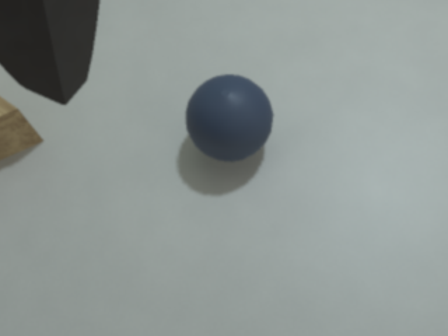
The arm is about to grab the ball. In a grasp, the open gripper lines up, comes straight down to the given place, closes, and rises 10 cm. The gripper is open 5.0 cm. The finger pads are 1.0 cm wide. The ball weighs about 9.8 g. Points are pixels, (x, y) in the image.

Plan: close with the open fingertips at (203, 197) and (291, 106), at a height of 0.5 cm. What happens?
It's held firmly, and lifts cleanly.
